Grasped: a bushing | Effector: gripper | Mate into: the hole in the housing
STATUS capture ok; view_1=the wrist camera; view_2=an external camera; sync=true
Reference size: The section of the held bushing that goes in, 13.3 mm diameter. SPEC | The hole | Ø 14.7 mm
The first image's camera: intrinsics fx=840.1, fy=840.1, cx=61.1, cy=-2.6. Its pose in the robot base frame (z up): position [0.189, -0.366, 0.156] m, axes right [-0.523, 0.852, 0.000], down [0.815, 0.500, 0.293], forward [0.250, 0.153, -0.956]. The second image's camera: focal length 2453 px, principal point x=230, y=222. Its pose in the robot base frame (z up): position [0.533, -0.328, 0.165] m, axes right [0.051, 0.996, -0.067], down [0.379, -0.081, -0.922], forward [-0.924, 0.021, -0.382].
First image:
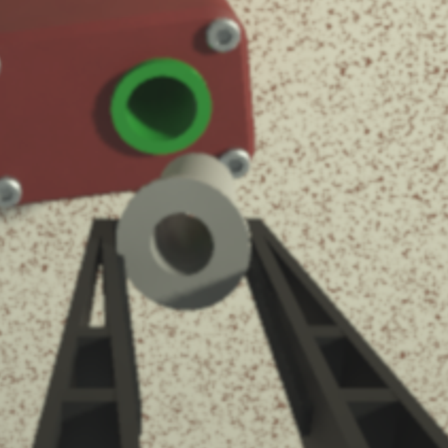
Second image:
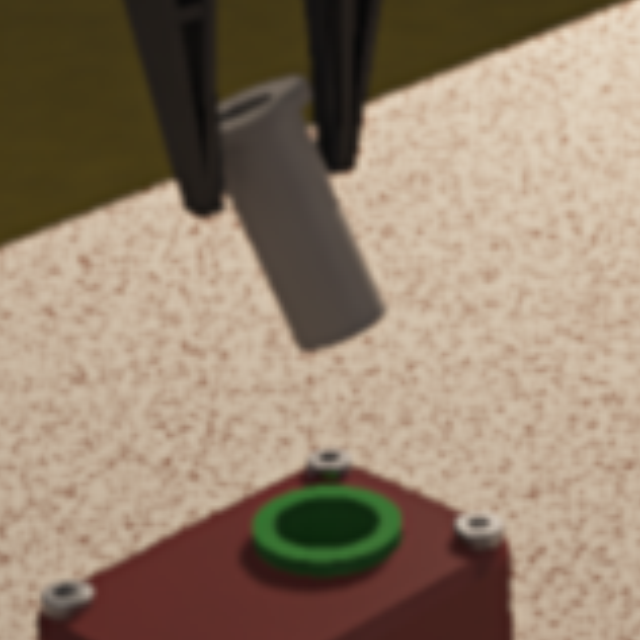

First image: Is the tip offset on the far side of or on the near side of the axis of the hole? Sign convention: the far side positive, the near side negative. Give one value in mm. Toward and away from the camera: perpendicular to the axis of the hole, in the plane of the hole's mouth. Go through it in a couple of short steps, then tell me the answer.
The first image: tip at x=196, y=191, hole at x=161, y=109
The second image: tip at x=342, y=327, hole at x=326, y=522
Let g be the gap along the axis, d the offset away from the first image's camera, and s the offset to the right in the first image
s ≈ 2.1 mm
In the first image it looks 15.1 mm out along the axis: 0.43 g + 0.9 d - 0.01 s = 15.1
In the second image it looks 25.3 mm out along the axis: 0.87 g - 0.31 d + 0.39 s = 25.3
Solving: g = 29.2 mm, d = 2.9 mm
Answer: 2.9
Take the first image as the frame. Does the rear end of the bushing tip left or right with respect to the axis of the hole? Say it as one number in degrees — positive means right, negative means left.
-7
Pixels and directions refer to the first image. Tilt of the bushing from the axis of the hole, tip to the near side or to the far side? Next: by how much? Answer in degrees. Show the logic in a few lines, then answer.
Tip at x=196, y=191
30 mm back along its center line: x=183, y=239
If it were straight, that would be at x=230, y=303
The difference has a component of 64.3 px to the near side
At about 6.24 px/mm, that's 64.3 / 6.24 = 10.3 mm
Its rear end leans asin(10.3 / 30) = 20° that way, so its tip points to the far side
Answer: far side, 20°
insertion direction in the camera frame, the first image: [0.00, -0.29, 0.96]
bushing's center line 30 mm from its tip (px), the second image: x=249, y=124
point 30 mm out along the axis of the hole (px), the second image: x=314, y=322
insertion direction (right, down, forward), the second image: [0.07, 0.92, 0.38]
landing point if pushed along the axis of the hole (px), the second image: x=352, y=521
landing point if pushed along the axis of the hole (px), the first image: x=174, y=118
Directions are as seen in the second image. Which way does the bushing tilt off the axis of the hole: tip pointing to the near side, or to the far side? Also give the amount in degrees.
near side, 7°
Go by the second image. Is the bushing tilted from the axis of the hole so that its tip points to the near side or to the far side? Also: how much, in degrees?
near side, 7°
